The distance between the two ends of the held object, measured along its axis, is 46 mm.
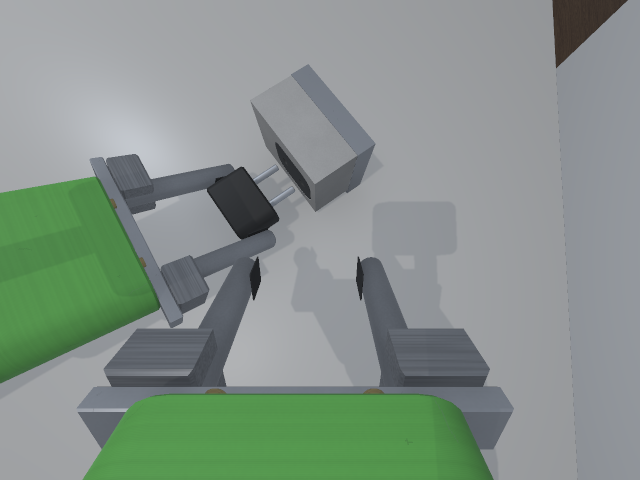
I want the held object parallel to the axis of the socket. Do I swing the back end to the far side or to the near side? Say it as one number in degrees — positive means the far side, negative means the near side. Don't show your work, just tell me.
0
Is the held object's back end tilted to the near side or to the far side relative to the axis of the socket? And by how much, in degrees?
0 degrees
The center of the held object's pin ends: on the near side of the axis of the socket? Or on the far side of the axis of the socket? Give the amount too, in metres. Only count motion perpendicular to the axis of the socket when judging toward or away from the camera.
Unclear from this view: probably between 0.0120 m to the near side and 0.0030 m to the far side. I'd look again from closer, or from another side.
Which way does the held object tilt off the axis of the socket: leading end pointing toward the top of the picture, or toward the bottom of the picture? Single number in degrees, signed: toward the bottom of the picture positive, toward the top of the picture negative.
0
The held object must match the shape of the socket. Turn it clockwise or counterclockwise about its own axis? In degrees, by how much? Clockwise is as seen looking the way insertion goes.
0 degrees
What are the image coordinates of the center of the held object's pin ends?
(285, 177)
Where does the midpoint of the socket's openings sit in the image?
(293, 172)
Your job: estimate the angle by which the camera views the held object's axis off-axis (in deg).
81
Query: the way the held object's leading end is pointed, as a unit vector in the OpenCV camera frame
[0.81, -0.58, 0.13]
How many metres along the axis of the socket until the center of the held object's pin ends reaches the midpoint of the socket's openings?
0.0063 m
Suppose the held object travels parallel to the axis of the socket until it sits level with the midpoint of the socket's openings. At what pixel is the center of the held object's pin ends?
(293, 172)
